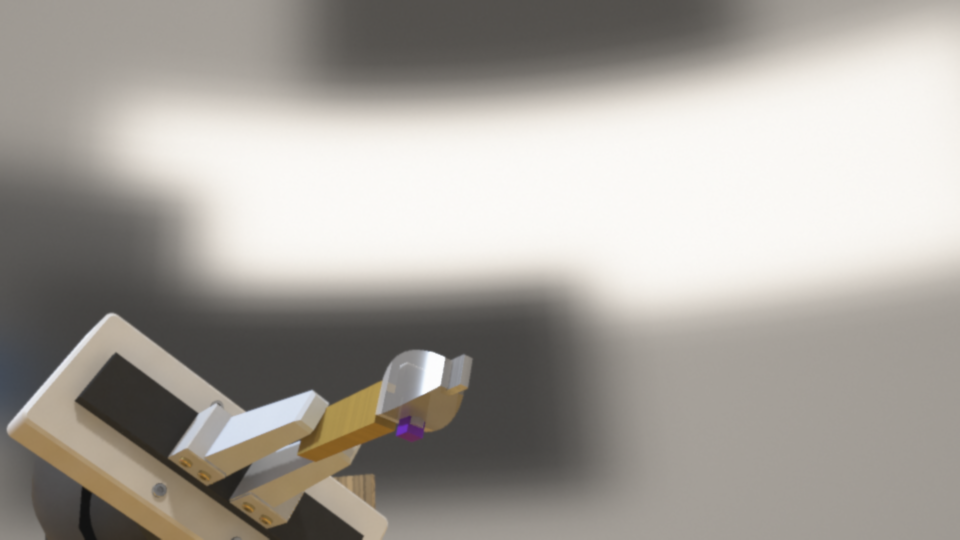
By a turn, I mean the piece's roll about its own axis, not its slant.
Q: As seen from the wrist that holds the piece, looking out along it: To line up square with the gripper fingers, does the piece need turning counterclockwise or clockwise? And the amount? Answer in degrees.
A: Counterclockwise, 17°
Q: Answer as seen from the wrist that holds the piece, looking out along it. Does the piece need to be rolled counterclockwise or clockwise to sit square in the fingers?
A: Counterclockwise
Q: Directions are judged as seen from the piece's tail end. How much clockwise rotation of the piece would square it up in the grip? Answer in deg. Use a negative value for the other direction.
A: -17
